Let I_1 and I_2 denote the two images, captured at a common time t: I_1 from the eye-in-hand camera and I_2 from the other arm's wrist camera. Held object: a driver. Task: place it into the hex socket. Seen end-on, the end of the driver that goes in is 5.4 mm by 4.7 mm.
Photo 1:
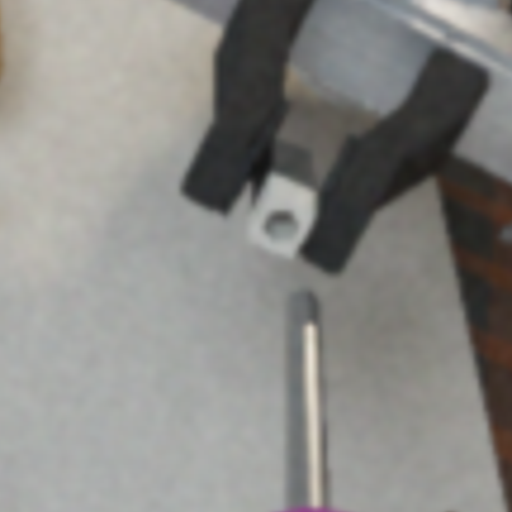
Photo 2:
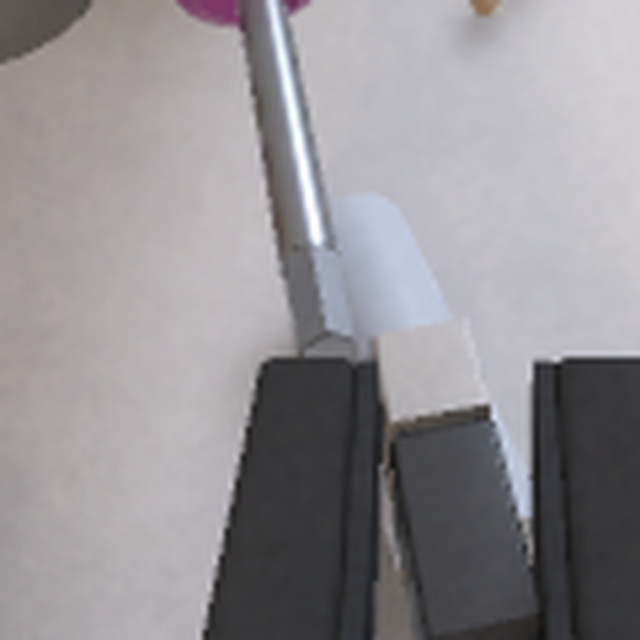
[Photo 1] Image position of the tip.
(302, 302)
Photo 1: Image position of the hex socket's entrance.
(281, 226)
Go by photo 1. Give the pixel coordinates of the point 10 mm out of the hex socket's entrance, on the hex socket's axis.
(280, 258)
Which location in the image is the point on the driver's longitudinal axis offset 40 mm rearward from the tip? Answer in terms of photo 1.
(307, 478)
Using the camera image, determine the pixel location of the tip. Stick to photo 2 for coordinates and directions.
(327, 358)
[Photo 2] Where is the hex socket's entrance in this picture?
(421, 365)
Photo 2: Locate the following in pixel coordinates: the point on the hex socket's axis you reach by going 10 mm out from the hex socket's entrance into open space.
(399, 263)
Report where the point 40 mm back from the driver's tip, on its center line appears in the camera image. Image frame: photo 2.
(270, 49)
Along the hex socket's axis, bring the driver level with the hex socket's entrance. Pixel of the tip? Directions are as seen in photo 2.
(339, 440)
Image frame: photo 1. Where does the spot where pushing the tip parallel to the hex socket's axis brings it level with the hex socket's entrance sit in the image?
(301, 277)
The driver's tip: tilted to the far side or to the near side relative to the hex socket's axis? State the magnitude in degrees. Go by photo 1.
Near side, 2°
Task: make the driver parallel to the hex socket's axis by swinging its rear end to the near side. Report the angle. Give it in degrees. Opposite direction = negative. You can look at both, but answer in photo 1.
+2
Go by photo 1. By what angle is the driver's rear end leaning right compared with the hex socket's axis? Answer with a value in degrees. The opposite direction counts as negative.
+1
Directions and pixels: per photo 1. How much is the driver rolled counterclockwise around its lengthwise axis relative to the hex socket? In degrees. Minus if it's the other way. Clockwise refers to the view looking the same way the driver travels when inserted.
+3
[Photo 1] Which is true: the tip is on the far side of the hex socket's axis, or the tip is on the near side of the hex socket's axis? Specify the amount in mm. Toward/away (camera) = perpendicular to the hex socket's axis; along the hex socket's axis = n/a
Far side, 8.9 mm
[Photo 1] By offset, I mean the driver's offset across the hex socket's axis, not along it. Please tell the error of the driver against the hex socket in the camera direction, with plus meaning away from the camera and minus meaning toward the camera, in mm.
+8.9 mm
